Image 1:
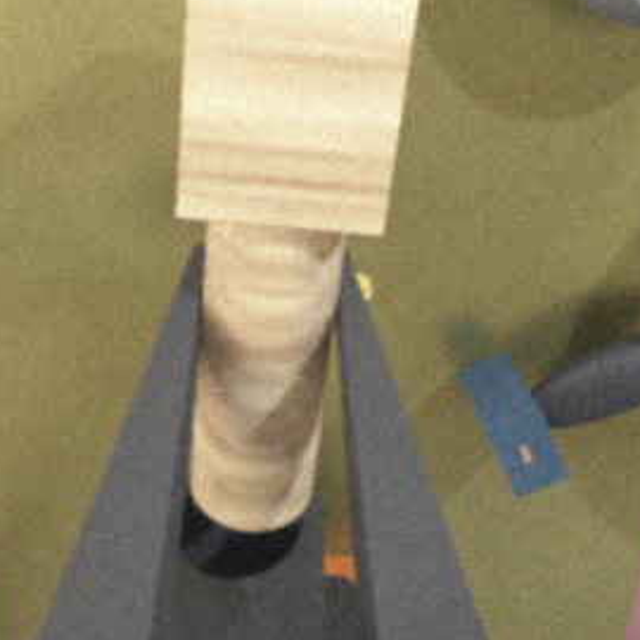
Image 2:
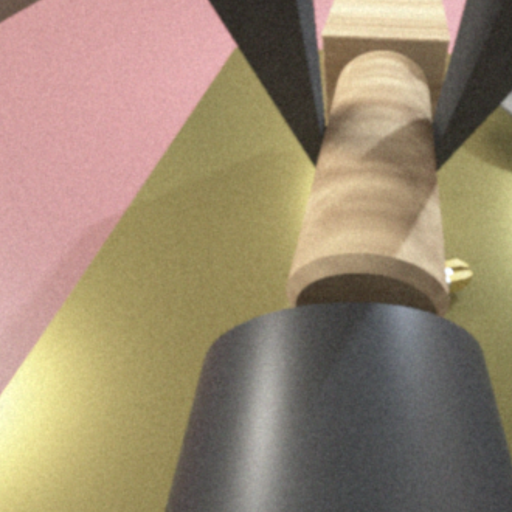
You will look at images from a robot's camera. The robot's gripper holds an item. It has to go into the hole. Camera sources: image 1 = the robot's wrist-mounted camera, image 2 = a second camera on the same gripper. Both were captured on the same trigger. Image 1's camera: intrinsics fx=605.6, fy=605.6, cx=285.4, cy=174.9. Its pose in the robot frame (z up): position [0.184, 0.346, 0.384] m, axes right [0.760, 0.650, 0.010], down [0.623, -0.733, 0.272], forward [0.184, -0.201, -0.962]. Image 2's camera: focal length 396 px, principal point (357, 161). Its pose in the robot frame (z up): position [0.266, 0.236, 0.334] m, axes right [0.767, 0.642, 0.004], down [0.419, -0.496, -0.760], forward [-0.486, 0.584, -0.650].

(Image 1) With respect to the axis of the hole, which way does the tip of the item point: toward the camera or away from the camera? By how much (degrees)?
away, 0.7 degrees
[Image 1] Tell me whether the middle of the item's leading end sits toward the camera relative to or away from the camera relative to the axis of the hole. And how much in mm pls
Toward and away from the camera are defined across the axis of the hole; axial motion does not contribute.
toward, 0.6 mm
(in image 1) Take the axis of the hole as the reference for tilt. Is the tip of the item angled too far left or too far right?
Too far left
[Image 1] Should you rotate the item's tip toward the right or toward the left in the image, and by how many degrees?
Toward the right, 6.6°
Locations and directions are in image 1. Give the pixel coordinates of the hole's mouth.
(238, 519)
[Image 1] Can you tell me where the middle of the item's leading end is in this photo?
(251, 487)
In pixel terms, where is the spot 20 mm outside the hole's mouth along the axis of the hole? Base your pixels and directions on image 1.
(234, 445)
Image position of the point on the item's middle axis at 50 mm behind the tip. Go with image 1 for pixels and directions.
(271, 283)
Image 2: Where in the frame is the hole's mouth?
(345, 374)
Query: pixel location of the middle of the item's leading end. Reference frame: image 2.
(365, 313)
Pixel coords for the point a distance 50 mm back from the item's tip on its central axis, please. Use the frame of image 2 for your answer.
(379, 131)
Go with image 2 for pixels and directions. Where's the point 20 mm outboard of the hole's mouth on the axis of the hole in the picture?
(344, 258)
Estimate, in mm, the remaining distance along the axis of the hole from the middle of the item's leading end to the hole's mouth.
9.1 mm
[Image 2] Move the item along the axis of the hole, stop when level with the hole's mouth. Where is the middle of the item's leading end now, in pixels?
(368, 373)
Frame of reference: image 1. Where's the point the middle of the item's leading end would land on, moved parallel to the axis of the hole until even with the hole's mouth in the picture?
(252, 520)
